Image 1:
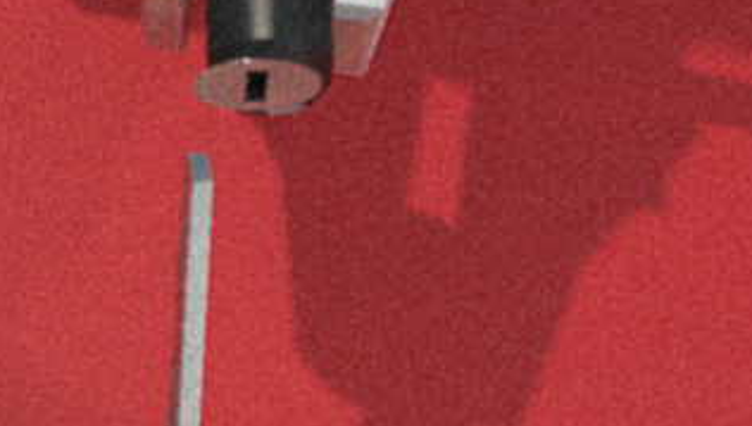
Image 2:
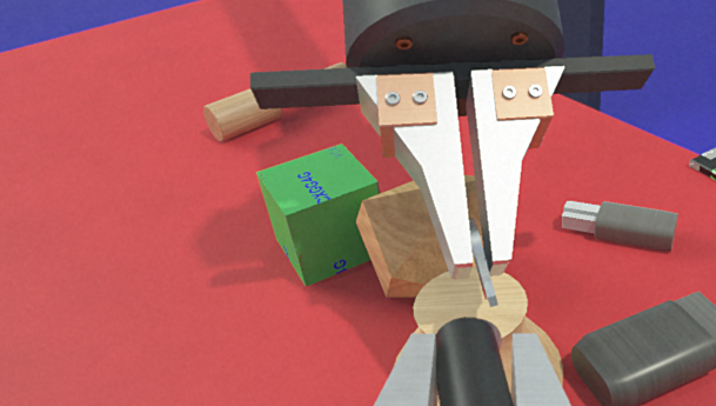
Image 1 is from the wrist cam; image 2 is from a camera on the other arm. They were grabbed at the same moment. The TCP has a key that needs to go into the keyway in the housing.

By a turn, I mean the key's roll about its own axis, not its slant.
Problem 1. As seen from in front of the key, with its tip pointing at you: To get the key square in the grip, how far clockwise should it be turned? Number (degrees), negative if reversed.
11
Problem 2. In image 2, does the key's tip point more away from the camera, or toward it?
Toward
